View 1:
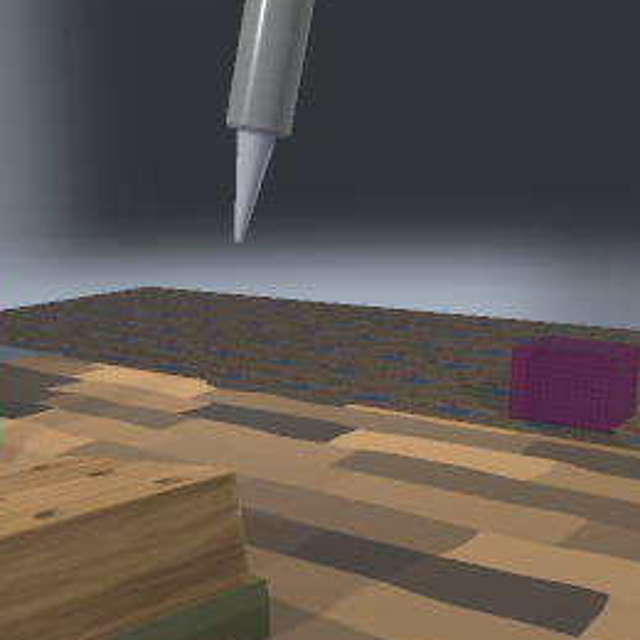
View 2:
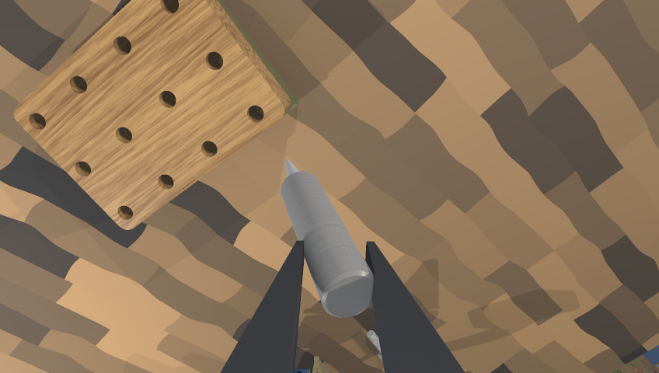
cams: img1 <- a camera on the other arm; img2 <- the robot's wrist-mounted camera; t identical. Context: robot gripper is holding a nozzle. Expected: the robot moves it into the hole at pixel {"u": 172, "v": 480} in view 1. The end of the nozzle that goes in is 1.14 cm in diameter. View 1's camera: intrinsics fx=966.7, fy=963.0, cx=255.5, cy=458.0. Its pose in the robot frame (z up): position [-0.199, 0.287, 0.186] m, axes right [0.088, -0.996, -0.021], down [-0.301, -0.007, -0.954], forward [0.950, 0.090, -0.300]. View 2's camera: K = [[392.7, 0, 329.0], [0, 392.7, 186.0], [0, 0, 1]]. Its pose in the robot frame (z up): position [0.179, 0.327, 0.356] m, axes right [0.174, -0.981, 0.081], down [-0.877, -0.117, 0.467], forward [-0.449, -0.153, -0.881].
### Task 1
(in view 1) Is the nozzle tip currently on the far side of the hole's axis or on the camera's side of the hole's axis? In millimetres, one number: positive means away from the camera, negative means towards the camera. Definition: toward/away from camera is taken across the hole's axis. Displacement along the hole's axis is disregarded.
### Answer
-14

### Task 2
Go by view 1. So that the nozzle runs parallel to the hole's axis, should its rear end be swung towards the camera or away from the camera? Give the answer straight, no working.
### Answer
away

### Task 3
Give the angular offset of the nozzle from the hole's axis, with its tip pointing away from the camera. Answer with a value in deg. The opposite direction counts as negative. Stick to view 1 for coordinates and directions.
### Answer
+8.0

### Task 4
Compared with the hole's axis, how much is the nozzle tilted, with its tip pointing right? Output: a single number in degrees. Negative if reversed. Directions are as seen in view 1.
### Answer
-17.5
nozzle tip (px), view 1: (238, 241)
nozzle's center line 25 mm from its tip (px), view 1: (253, 155)
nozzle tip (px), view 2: (287, 162)
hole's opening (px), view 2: (255, 113)
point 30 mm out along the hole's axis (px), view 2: (245, 121)
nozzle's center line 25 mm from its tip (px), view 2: (297, 182)
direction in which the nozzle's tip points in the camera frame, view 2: [-0.28, -0.45, 0.85]
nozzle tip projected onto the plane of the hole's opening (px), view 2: (299, 134)
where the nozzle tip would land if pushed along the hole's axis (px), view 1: (270, 474)

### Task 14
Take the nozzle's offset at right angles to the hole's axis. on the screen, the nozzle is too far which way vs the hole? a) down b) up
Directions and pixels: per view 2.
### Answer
a

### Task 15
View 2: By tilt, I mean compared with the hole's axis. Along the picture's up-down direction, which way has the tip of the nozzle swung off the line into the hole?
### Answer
Upward
